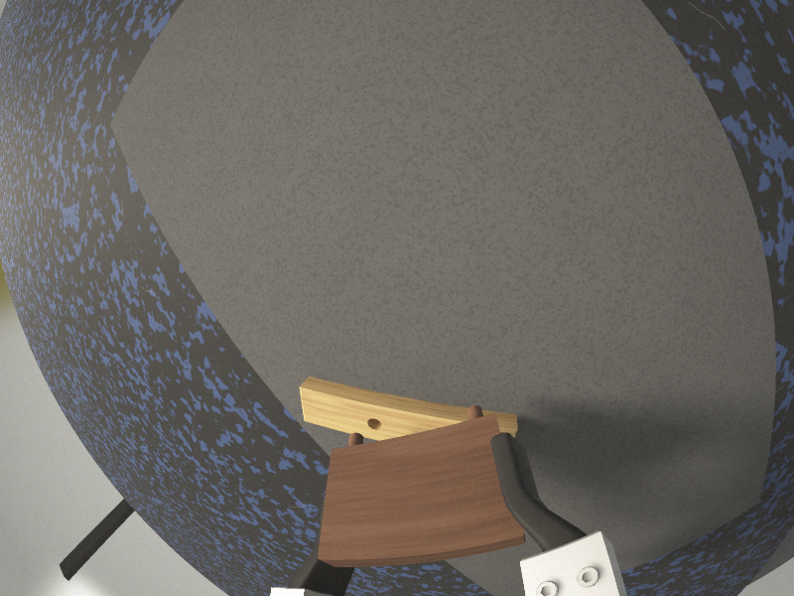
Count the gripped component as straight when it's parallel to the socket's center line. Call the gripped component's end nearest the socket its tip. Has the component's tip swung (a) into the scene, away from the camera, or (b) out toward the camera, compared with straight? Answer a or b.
b
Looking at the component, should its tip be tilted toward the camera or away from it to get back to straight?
away
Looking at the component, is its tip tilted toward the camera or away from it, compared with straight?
toward
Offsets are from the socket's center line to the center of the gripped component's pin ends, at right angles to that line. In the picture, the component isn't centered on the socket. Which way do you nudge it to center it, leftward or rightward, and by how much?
Rightward, 7 mm
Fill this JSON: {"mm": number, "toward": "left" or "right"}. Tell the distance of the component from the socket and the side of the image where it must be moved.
{"mm": 7, "toward": "right"}
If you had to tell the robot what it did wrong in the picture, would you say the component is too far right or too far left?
I'd say it's too far left.
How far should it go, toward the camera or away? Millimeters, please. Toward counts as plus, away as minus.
-12 mm
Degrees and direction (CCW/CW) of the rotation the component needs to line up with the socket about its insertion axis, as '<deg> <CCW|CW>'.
20.9 CW
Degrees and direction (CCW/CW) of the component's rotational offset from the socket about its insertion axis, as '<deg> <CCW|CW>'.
20.9 CCW
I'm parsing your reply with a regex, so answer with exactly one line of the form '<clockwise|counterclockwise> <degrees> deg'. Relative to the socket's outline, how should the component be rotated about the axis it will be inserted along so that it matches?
clockwise 20.9 deg
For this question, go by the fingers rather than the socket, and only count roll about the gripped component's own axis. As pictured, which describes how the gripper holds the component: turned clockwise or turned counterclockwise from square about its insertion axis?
It's held turned clockwise from square.
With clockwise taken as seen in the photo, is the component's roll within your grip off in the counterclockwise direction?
No
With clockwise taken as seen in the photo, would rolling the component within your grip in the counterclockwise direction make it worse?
No
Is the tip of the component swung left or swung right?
It's swung left.
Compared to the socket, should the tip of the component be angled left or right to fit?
Right.
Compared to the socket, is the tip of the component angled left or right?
Left.
